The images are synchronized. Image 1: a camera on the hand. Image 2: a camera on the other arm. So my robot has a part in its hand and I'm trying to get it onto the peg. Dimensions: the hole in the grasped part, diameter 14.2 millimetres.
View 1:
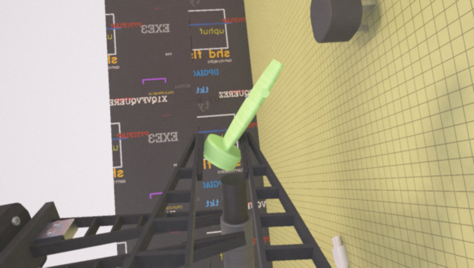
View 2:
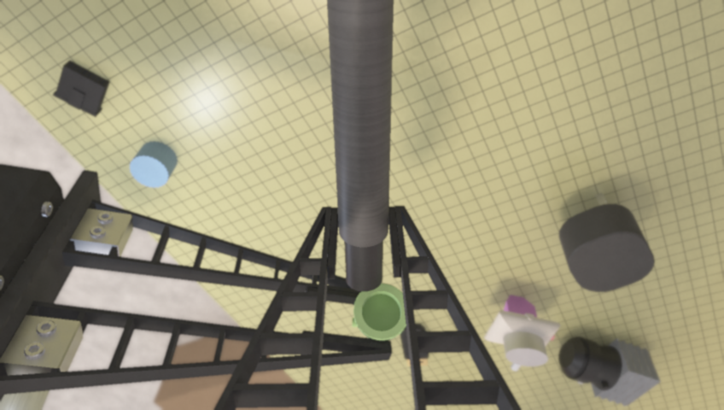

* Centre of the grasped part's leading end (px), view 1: [217, 159]
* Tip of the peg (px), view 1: [233, 179]
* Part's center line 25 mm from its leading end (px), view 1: [242, 118]
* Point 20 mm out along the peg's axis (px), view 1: [231, 142]
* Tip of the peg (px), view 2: [364, 278]
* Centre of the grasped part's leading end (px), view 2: [381, 310]
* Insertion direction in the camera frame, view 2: [-0.01, -0.79, -0.62]
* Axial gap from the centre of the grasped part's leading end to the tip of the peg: 9 mm
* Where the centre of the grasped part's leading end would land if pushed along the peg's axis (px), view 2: [381, 293]
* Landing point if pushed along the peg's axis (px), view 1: [218, 175]

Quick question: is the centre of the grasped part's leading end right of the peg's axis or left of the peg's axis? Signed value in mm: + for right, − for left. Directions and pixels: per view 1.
-8

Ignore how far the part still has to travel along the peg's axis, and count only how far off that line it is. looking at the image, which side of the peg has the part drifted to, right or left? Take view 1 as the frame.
left

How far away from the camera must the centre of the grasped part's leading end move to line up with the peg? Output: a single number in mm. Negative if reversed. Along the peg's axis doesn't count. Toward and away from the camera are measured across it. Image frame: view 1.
-6

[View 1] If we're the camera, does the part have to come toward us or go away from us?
toward us

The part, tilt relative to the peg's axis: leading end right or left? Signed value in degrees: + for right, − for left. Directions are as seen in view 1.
-35

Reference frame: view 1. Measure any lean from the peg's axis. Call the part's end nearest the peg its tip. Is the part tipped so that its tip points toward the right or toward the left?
Its tip points toward the left.

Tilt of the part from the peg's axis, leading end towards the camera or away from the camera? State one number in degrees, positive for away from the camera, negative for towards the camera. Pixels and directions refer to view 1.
-1
